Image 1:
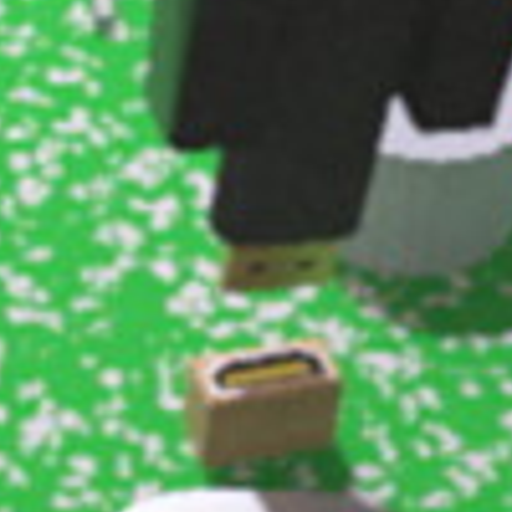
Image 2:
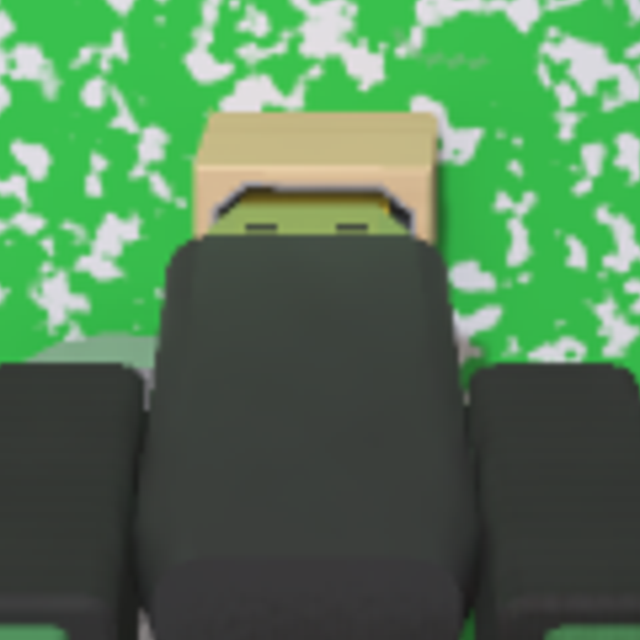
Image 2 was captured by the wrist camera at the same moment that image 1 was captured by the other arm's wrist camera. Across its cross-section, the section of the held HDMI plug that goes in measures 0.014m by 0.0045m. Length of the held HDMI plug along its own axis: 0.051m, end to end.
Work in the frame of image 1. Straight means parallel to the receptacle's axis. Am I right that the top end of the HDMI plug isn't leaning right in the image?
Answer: No
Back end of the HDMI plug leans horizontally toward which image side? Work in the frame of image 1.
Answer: Right
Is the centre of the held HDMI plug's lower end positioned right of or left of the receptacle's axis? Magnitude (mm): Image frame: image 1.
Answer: 1 mm left
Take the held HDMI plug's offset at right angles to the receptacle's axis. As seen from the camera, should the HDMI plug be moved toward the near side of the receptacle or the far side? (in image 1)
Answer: near
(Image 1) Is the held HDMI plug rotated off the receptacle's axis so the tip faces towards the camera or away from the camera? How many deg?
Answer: 2.0° towards
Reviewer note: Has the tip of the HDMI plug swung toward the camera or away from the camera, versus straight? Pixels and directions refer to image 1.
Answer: The tip has swung 2.0° toward the camera.
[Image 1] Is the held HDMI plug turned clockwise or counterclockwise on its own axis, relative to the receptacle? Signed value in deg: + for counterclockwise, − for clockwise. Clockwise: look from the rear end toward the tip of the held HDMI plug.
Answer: -1.0
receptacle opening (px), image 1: (266, 368)
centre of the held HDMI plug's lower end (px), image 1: (270, 279)
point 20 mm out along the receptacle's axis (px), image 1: (281, 252)
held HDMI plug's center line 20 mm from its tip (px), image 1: (299, 154)
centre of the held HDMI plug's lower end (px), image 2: (306, 234)
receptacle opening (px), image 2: (313, 220)
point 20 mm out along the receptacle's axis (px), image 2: (289, 334)
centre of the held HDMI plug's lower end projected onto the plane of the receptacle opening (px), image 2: (320, 172)
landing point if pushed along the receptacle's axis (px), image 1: (261, 346)
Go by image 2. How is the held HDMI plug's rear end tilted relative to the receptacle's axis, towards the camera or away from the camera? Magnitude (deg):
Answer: 1.1° towards
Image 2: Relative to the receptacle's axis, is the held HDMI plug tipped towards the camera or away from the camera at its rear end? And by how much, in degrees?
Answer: 1.1° towards
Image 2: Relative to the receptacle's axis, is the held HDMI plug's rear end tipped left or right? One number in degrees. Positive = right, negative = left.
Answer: +4.6
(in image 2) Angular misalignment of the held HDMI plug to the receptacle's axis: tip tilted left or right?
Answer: left
